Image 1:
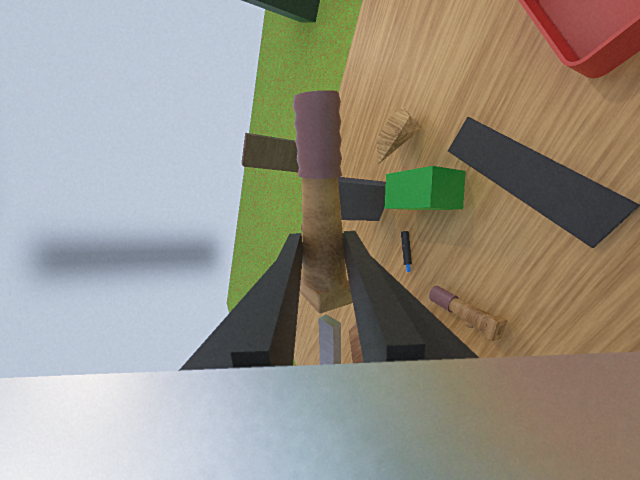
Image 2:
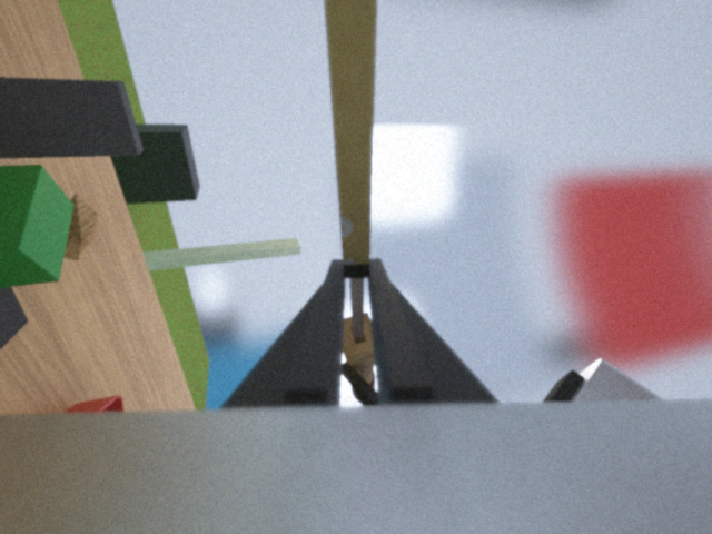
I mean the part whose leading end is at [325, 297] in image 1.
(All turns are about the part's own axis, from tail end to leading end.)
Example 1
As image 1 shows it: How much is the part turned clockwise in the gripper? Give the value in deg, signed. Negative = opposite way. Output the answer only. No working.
-26
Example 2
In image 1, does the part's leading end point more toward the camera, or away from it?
Away
